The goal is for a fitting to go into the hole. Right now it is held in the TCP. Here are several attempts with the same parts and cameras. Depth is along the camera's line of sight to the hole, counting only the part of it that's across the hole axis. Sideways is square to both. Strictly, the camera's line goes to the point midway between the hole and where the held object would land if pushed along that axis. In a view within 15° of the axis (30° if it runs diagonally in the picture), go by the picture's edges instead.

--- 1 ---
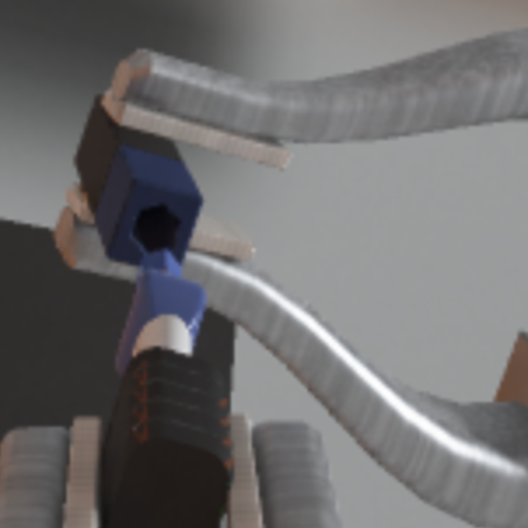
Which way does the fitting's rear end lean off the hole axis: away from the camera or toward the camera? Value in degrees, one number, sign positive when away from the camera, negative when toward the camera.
-7
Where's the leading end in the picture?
(159, 271)

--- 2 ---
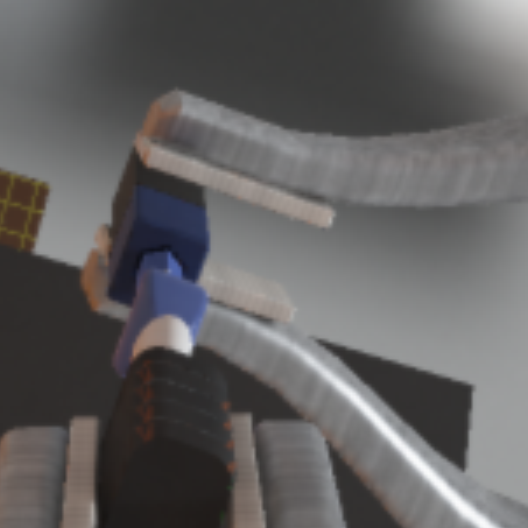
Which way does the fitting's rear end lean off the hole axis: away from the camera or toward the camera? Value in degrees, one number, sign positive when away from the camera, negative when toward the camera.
0
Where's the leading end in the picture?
(159, 271)

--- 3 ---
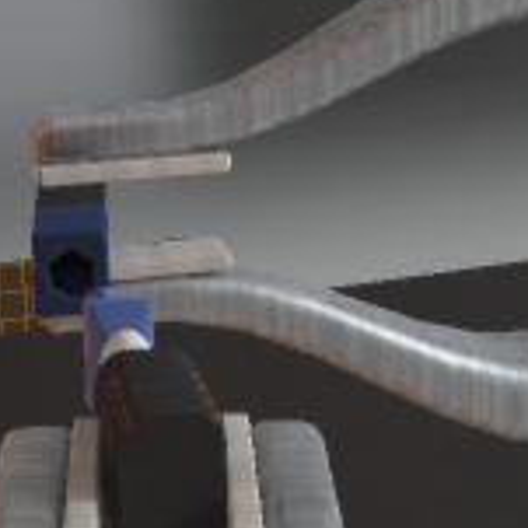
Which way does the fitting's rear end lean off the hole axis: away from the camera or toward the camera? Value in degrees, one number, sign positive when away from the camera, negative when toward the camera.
-5
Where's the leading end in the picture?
(101, 309)

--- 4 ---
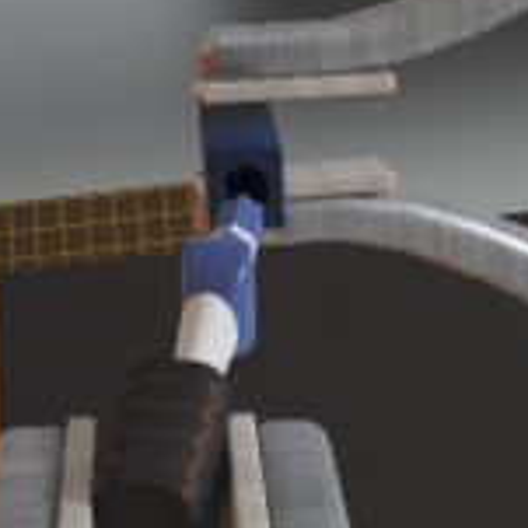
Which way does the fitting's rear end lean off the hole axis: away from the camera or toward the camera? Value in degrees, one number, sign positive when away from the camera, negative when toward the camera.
9
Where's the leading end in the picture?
(242, 214)

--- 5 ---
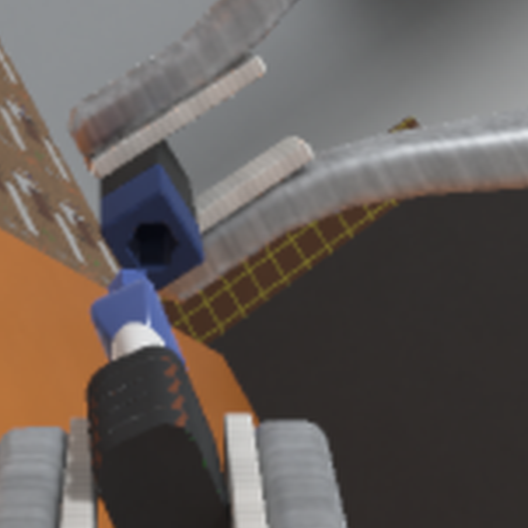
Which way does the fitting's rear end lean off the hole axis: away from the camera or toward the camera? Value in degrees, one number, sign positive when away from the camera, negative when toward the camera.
-2
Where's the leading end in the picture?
(129, 289)

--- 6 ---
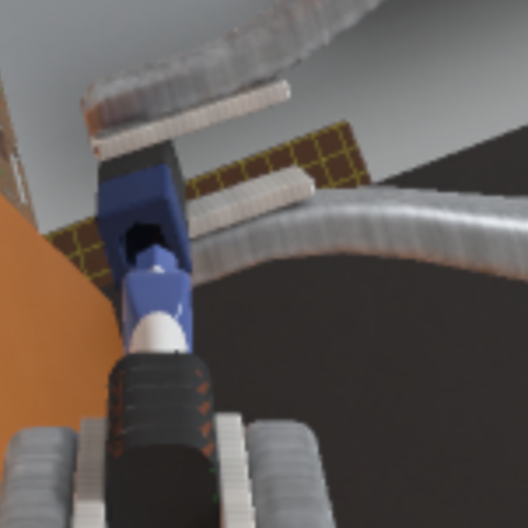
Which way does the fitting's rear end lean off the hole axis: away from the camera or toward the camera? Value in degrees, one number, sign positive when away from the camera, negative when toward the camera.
0
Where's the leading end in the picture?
(155, 266)

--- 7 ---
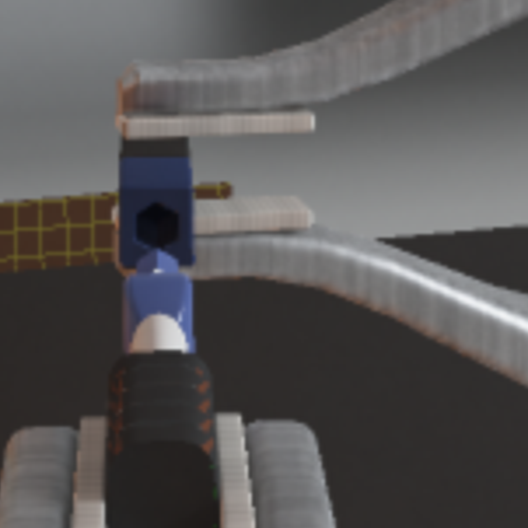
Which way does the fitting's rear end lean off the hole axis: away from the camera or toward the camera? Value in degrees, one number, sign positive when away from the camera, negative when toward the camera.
0
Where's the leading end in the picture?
(157, 271)

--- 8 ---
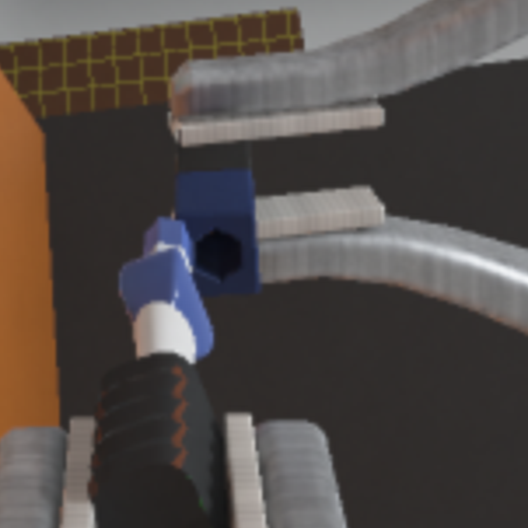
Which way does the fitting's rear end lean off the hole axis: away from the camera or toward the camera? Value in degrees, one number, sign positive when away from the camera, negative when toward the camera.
0
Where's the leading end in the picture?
(167, 237)
